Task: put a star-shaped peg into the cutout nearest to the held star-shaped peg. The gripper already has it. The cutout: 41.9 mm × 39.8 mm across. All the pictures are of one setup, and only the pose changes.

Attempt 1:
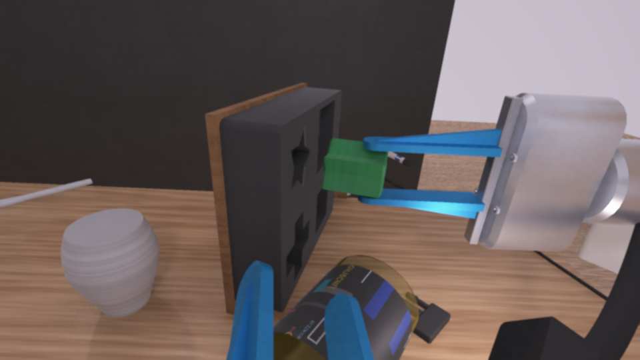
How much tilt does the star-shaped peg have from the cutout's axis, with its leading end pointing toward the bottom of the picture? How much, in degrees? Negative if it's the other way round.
0
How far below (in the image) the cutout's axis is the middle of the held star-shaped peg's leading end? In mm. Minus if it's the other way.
0.0
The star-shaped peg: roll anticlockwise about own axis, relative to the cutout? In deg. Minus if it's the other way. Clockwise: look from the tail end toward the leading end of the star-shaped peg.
0
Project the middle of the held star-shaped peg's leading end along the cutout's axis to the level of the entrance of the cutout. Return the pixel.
(300, 161)
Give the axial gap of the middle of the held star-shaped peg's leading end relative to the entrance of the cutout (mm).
17.9

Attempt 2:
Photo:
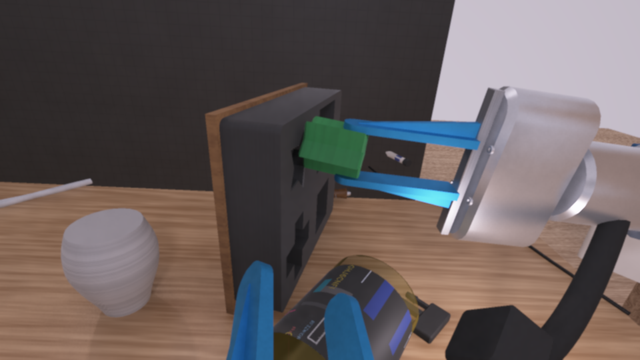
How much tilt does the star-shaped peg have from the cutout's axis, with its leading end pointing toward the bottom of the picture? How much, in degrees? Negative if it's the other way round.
-5
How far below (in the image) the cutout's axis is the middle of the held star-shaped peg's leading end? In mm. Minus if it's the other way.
-13.5
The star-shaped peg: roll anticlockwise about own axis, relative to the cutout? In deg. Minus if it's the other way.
-21
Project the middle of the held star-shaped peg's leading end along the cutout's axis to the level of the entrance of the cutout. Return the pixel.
(299, 139)
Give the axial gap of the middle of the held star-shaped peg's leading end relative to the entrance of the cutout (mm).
4.3

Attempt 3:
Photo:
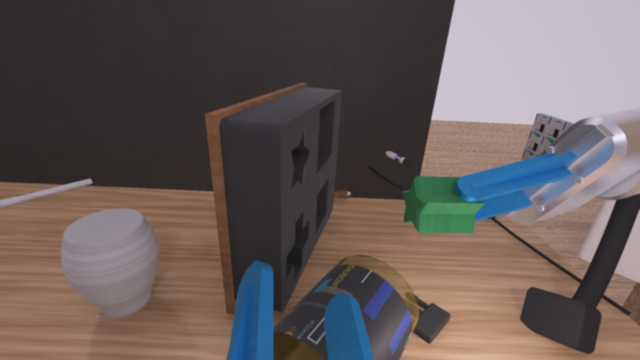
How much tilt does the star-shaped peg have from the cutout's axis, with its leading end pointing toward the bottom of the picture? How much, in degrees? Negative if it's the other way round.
7
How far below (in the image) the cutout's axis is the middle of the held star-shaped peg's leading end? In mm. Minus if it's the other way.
16.4
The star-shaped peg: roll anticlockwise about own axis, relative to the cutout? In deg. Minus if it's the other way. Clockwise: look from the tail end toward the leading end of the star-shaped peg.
3
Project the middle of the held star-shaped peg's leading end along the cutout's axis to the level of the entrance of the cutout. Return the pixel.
(296, 186)
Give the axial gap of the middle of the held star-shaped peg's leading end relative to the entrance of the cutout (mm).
72.7

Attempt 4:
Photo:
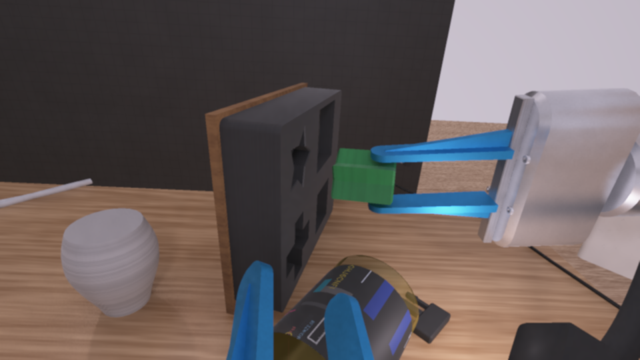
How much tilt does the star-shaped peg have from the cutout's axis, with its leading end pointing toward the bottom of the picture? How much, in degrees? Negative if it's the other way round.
3
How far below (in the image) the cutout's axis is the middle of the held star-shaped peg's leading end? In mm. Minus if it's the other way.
5.8
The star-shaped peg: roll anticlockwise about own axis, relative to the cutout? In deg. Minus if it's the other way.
-6
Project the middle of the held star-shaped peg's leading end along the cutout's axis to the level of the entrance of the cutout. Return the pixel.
(299, 170)
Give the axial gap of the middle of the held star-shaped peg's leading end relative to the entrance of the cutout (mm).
24.4

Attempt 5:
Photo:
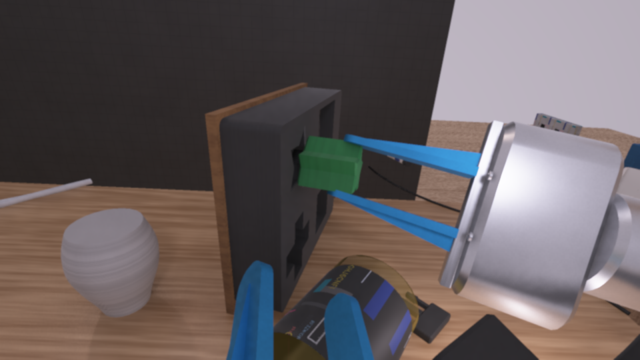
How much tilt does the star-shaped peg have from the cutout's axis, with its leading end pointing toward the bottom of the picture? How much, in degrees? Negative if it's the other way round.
0
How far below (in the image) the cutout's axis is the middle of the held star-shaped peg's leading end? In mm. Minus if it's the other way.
0.3
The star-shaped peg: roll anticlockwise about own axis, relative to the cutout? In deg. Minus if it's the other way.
0
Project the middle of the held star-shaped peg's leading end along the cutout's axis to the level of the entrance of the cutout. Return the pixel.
(301, 161)
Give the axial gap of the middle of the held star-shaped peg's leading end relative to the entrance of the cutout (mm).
1.9

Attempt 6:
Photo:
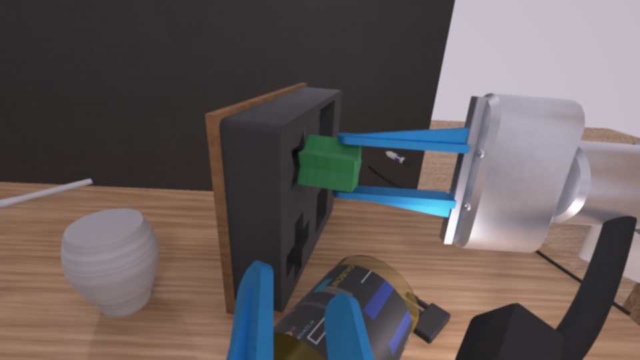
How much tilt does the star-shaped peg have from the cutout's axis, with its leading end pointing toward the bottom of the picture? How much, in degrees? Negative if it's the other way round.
0
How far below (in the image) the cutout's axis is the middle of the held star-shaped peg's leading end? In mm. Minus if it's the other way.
-0.6
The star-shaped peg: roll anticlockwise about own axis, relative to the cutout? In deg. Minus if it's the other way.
0
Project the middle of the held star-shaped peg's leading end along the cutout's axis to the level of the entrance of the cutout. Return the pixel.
(301, 160)
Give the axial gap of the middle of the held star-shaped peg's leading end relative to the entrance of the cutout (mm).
1.2

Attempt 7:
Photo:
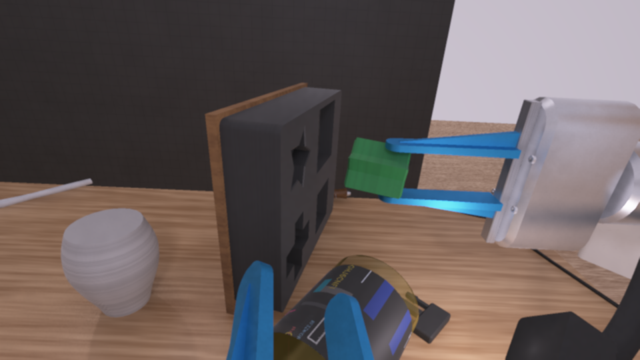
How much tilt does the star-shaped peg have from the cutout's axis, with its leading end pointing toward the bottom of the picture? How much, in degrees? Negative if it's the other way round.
-4
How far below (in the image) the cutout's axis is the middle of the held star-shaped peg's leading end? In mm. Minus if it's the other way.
-3.3
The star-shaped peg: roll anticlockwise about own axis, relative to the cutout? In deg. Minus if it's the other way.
4
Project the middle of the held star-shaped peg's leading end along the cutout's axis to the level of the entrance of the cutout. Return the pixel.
(305, 157)
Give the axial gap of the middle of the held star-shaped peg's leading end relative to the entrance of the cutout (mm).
30.8

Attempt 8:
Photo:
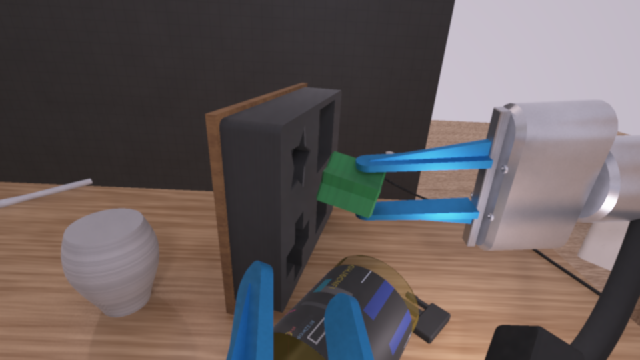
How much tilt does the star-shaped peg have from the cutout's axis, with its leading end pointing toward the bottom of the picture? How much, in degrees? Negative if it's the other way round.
-10
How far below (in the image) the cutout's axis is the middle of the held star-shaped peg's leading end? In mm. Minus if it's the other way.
7.3
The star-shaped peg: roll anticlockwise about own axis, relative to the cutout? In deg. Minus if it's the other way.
3
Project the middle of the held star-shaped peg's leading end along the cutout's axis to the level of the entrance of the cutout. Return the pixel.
(300, 172)
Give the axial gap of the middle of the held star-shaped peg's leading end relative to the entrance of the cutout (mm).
16.4
